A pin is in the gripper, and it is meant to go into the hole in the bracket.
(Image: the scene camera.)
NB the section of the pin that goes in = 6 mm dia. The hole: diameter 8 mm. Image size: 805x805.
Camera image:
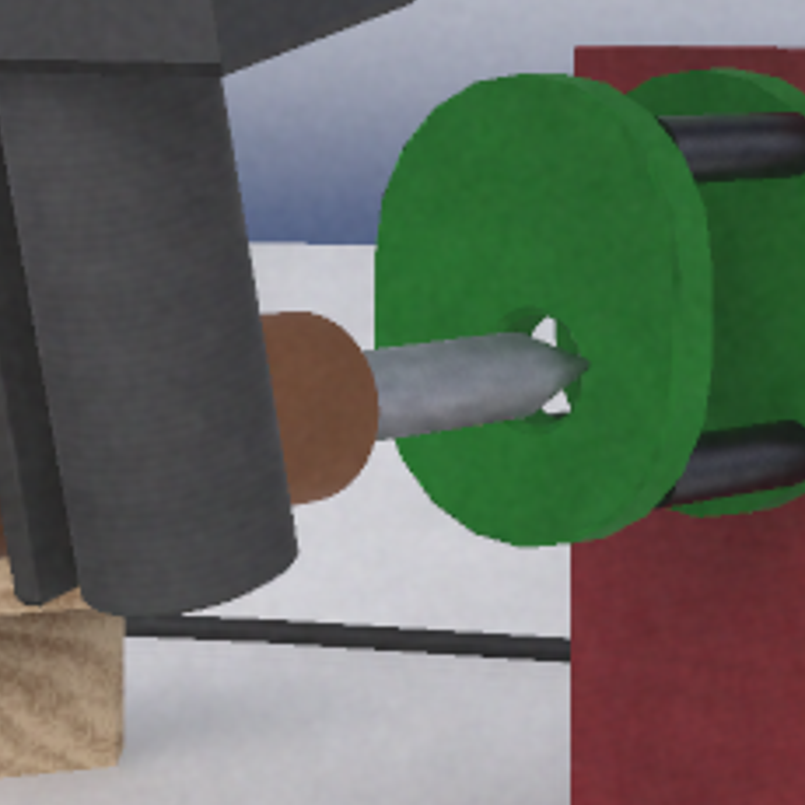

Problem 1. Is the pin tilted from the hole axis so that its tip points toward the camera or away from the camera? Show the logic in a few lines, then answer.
If it were straight, the pin would be seen about 37° from end-on
It's seen about 33° from end-on
Its tail end leans 37 - 33 = 4° toward the camera, so its tip points away from the camera
Final answer: Away
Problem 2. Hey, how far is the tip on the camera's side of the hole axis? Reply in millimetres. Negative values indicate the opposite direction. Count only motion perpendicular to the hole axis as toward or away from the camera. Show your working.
Tip at (584, 364), hole at (531, 371)
Gap along the axis ≈ 2.5 mm
Pushed straight in, it lands at (606, 362)
Its miss has a component of 75.2 px toward the camera
Scale that way ≈ 11.11 px/mm
Offset = 75.2 / 11.11 = 6.8 mm
Final answer: +6.8
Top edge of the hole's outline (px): (525, 315)
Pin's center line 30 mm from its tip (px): (334, 401)
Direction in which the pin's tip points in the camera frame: [0.50, -0.01, 0.86]
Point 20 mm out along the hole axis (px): (351, 392)
